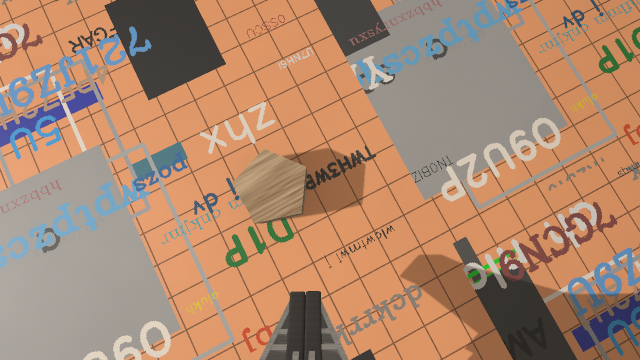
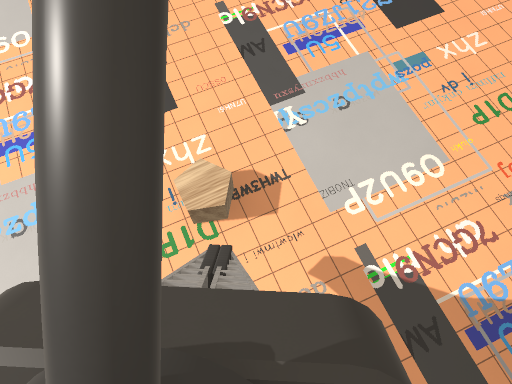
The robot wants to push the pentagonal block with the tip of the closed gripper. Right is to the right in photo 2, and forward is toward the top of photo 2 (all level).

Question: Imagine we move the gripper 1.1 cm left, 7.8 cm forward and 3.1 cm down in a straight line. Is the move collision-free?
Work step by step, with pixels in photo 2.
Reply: Path of the gripper's tip: (220, 255) to (212, 149)
Height above the table: 4.0 cm to 0.9 cm
After 4.0 cm, a finger hits the pentagonal block at (211, 206).
Answer: No
